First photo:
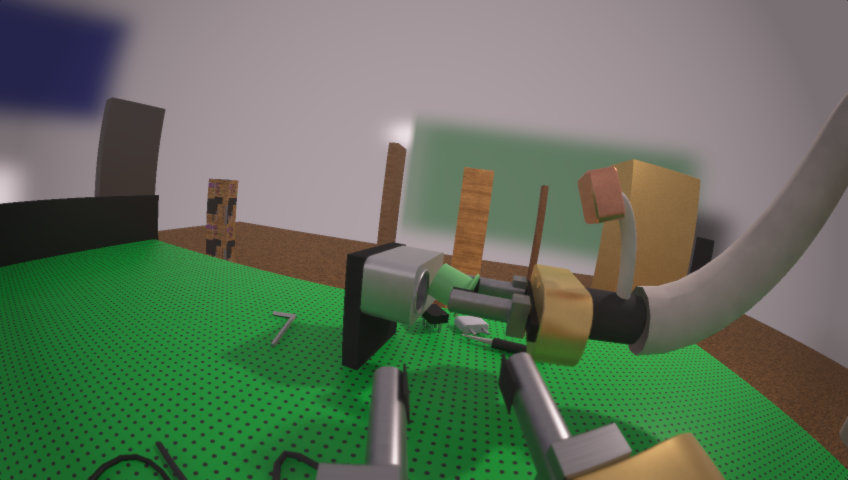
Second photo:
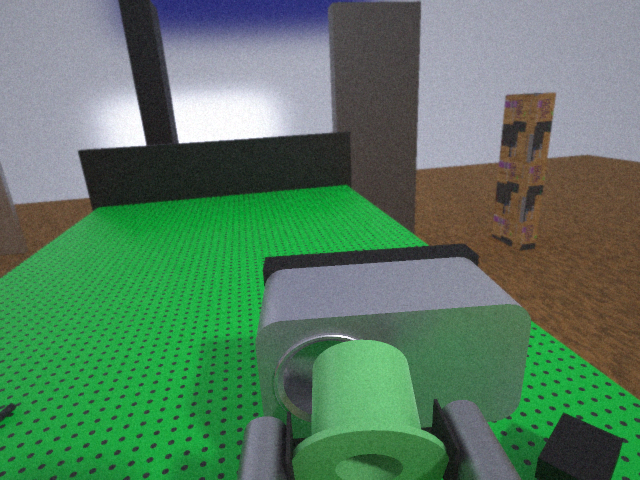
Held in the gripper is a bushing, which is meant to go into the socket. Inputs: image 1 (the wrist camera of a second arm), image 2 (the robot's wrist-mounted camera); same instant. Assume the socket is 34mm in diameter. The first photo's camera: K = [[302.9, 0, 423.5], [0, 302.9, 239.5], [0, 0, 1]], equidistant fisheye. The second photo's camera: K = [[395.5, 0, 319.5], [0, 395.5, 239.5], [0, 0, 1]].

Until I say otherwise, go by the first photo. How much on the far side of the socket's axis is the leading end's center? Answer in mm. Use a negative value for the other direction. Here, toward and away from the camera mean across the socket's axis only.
+6.5

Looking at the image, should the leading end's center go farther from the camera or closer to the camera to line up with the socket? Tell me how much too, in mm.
Closer, 6.5 mm

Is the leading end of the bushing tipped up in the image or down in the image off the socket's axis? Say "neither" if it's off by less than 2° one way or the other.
Up

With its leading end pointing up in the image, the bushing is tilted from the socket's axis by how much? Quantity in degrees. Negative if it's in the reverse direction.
+19
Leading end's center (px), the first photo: (437, 279)
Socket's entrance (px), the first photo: (423, 292)
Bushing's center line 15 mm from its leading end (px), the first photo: (451, 287)
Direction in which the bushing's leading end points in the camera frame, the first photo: [-0.84, -0.46, 0.28]
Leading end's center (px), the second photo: (360, 370)
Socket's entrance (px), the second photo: (329, 383)
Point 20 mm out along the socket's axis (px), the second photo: (334, 425)
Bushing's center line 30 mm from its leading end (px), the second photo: (368, 464)
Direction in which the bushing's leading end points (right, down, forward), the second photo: [0.00, -0.61, 0.79]
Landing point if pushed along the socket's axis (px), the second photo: (356, 354)
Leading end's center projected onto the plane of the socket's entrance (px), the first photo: (428, 277)

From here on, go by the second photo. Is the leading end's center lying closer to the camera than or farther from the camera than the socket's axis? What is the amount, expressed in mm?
Closer, 10.2 mm
